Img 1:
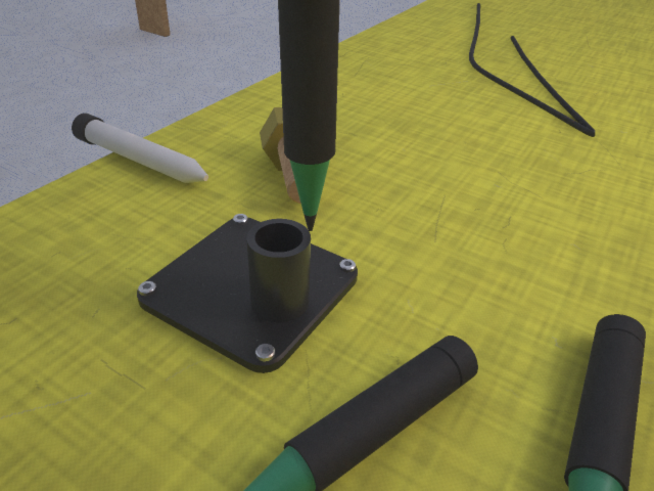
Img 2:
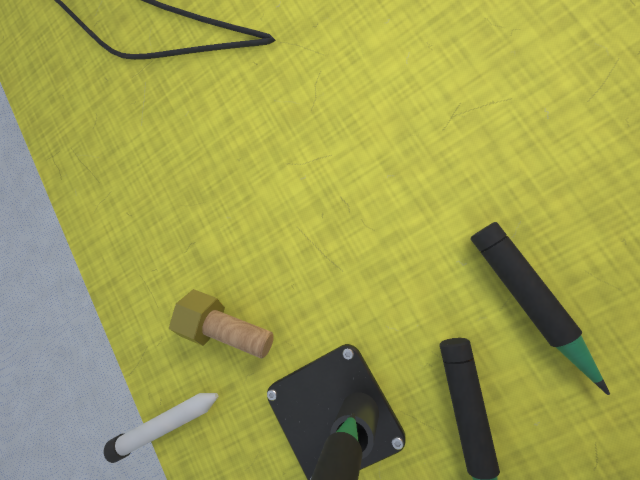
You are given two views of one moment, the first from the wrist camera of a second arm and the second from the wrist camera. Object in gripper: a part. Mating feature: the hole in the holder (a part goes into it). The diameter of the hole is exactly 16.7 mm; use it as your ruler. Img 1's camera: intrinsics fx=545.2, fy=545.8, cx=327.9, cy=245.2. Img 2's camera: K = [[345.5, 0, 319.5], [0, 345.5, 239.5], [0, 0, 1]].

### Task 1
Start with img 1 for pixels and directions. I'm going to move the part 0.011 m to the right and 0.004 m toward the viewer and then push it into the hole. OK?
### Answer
No. That move goes the wrong way. Swing the part's back end 2 degrees away from the viewer, pivoting on its leading end. Shift the part 0.011 m to the left and 0.004 m toward the viewer. Then push it straight in.
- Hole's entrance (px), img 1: (279, 237)
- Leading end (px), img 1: (310, 229)
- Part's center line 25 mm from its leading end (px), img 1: (309, 169)
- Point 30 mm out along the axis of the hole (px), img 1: (277, 160)
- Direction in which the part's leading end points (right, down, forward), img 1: [-0.02, 0.76, 0.65]
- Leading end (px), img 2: (353, 414)
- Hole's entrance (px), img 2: (351, 437)
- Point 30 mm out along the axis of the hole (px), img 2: (340, 473)
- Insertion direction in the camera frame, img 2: [0.25, 0.05, 0.97]
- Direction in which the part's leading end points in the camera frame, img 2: [0.23, 0.01, 0.97]
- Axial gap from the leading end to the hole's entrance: 0.000 m
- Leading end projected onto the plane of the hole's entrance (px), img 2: (353, 414)
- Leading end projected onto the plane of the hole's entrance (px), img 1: (310, 230)
